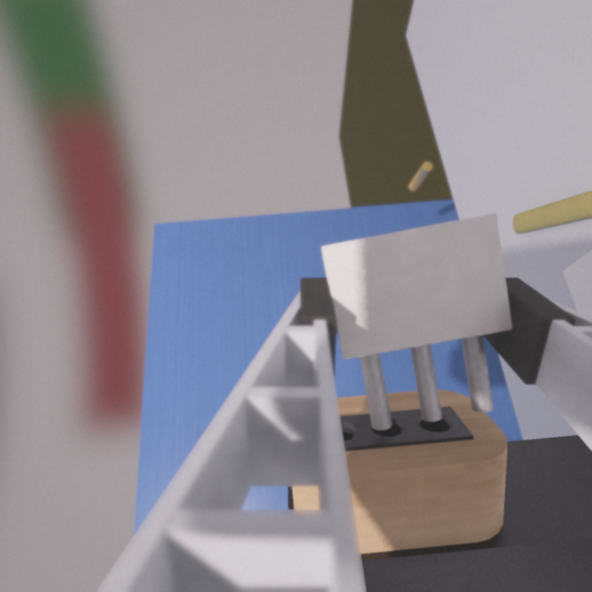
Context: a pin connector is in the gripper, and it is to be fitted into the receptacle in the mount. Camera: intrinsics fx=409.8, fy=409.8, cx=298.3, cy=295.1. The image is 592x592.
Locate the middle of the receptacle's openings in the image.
(387, 426)
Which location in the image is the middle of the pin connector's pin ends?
(432, 417)
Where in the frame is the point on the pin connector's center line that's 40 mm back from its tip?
(405, 251)
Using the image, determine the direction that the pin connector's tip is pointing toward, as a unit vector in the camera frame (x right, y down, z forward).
[0.19, 0.98, 0.10]
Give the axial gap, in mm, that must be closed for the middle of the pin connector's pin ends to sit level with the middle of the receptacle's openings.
4.2 mm
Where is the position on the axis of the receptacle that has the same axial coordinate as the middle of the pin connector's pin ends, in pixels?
(386, 412)
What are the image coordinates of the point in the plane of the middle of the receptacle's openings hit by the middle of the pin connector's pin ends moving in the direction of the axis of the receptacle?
(431, 432)
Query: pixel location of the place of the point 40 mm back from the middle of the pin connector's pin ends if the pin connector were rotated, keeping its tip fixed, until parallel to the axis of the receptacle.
(433, 251)
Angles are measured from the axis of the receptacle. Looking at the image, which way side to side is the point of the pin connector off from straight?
Right
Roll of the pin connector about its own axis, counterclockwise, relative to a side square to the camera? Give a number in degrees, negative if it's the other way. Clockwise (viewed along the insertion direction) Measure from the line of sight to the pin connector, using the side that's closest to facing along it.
13
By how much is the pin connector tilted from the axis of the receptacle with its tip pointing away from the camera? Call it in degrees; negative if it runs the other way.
-7
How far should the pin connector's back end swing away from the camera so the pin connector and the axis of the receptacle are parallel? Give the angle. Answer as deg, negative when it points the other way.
-7
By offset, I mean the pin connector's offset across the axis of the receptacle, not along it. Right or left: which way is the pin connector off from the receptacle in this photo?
It's off to the right.
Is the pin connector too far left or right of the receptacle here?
right
